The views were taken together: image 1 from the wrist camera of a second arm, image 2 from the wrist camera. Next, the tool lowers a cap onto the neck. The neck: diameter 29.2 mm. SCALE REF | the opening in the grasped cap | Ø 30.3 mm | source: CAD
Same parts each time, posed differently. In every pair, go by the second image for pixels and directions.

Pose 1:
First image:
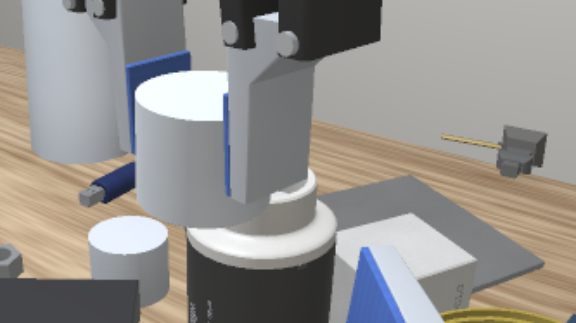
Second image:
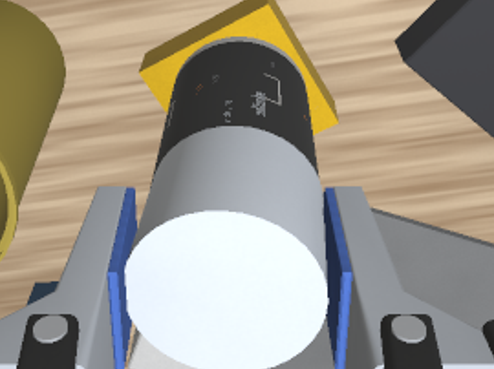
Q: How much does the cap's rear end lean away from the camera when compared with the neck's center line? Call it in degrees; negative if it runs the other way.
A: 0

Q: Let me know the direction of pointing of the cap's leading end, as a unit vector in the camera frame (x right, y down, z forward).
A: [0.09, -0.40, 0.91]

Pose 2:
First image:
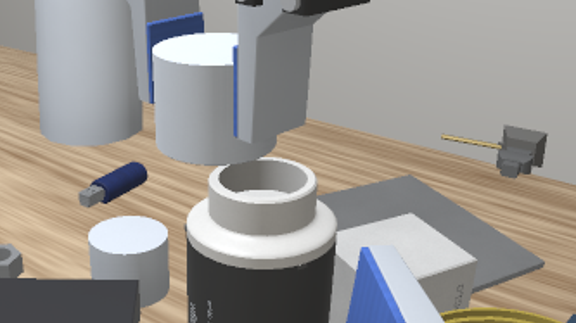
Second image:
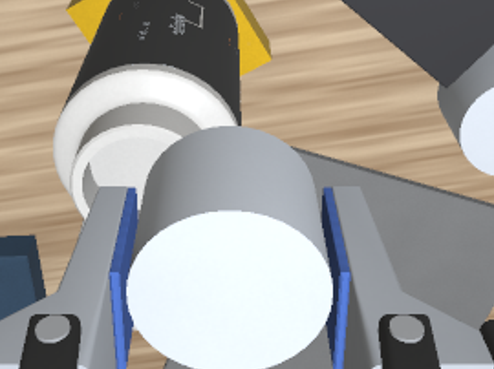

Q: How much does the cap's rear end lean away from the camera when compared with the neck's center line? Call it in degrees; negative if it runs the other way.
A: 0

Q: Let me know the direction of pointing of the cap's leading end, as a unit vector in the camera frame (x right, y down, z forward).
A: [0.00, -0.40, 0.92]

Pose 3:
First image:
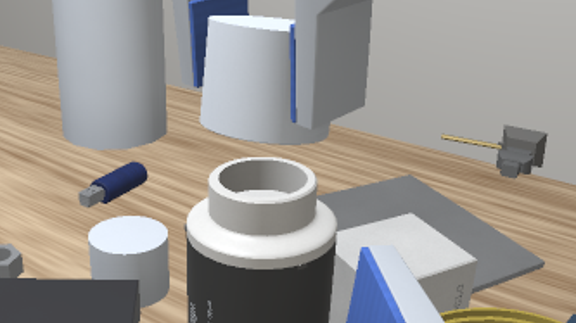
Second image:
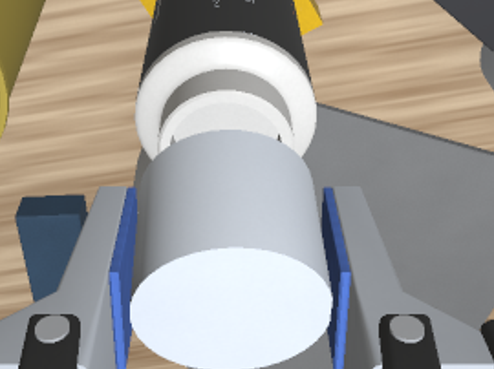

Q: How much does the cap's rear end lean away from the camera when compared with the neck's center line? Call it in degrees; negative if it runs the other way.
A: 9

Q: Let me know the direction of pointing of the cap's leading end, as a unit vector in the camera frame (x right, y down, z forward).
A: [-0.03, -0.59, 0.81]
